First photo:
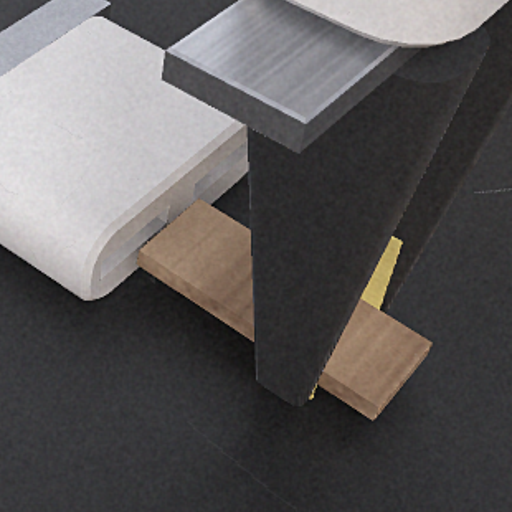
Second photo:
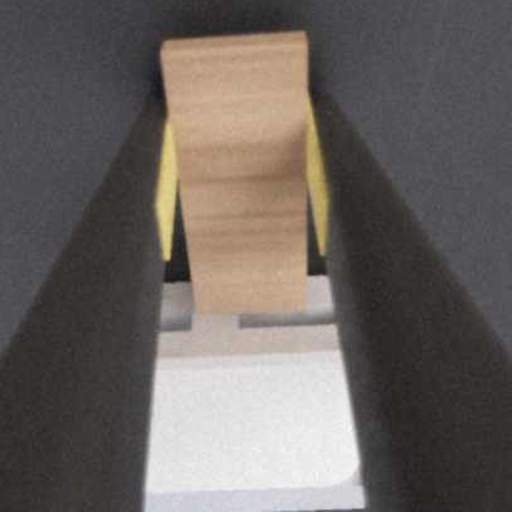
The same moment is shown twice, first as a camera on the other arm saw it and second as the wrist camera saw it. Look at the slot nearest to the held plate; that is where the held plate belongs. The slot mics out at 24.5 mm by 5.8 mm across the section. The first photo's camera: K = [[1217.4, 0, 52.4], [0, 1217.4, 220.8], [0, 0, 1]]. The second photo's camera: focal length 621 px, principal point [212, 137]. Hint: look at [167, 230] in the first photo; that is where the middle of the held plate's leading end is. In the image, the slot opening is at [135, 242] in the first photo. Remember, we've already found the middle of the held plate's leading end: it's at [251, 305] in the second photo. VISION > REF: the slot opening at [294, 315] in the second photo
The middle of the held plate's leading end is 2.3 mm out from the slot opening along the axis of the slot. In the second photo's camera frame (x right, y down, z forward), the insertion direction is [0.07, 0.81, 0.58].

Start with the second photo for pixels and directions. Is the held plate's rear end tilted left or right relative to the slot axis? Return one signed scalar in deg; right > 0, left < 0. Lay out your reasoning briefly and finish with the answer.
Leading end at [251, 305]
50 mm back along its center line: [237, 106]
If it were straight, that would be at [242, 112]
The difference has a component of 5.2 px left
At about 5.82 px/mm, that's 5.2 / 5.82 = 0.9 mm
Its rear end leans asin(0.9 / 50) = 1° that way, so its leading end points right
Answer: -1

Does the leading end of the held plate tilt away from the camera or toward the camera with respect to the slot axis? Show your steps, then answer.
Leading end at [251, 305]
50 mm back along its center line: [237, 106]
If it were straight, that would be at [242, 112]
The difference has a component of 6.3 px away from the camera
At about 3.18 px/mm, that's 6.3 / 3.18 = 2.0 mm
Its rear end leans asin(2.0 / 50) = 2° that way, so its leading end points toward the camera
Answer: toward

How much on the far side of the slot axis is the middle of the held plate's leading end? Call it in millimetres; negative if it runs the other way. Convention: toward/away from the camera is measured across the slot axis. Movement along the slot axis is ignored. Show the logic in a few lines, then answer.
The second photo: leading end at [251, 305], slot at [294, 315]
The first photo: leading end at [167, 230], slot at [135, 242]
Let g be the gap along the axis, d the offset away from the second photo's camera, and s the offset to the right in the second photo
s ≈ -9.4 mm
In the second photo it looks 1.7 mm out along the axis: 0.62 g + 0.78 d + 0.04 s = 1.7
In the first photo it looks 4.8 mm out along the axis: 0.93 g + 0.27 d - 0.26 s = 4.8
Solving: g = 2.3 mm, d = 0.8 mm
Answer: 0.8

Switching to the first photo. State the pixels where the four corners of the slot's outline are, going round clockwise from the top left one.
[102, 262], [169, 205], [166, 223], [100, 279]

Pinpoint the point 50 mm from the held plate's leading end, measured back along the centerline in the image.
[354, 349]

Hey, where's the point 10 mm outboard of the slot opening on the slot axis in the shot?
[170, 264]

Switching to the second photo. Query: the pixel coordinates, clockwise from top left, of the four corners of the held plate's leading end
[197, 299], [304, 294], [306, 311], [196, 315]

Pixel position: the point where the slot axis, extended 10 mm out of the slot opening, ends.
[295, 284]

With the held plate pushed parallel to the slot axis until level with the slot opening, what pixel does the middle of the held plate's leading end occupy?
[251, 311]

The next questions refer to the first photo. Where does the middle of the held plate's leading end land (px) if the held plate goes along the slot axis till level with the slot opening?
[159, 225]
